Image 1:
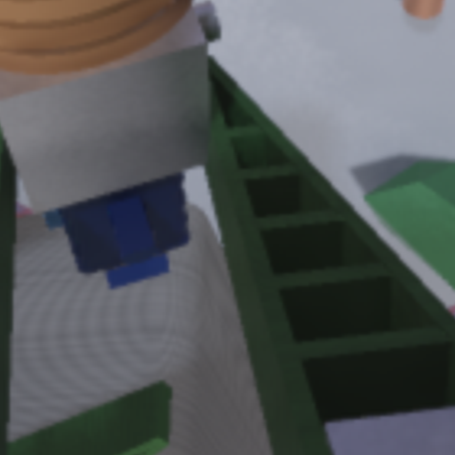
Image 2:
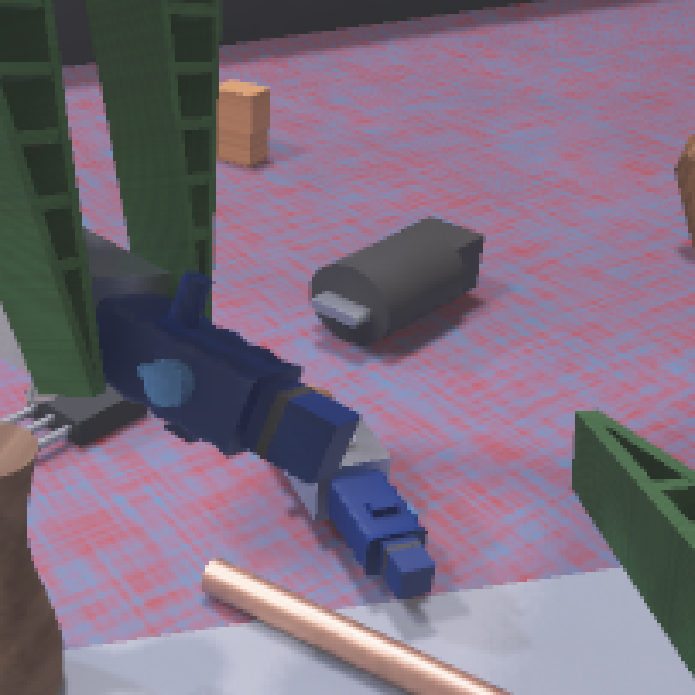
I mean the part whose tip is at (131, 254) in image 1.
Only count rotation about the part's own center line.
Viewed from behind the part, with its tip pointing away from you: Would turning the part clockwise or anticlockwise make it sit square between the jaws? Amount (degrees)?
10° clockwise

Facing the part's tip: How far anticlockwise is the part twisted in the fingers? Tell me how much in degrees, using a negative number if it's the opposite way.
-10
